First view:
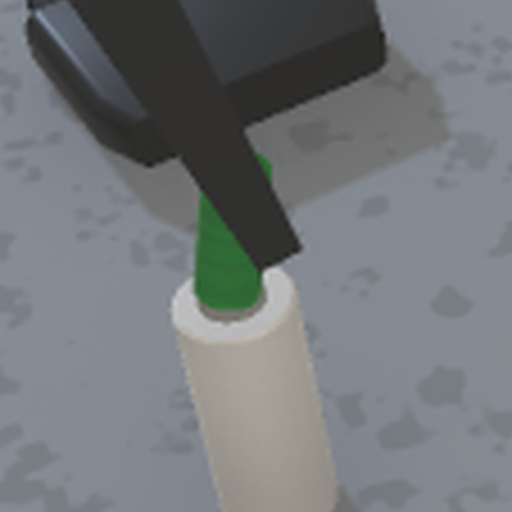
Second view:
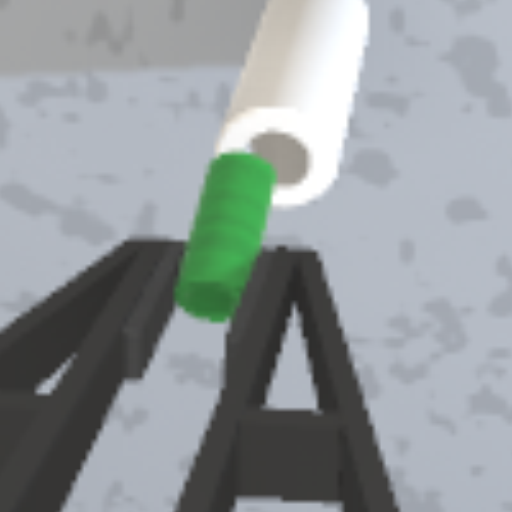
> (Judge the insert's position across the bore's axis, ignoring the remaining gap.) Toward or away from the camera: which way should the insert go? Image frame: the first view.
Away from the camera
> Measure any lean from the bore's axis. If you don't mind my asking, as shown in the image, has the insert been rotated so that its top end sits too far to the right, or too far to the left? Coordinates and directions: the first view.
Its top end sits 13.6° too far to the right.
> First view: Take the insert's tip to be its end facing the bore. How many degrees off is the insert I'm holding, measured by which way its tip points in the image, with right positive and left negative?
-13.6°
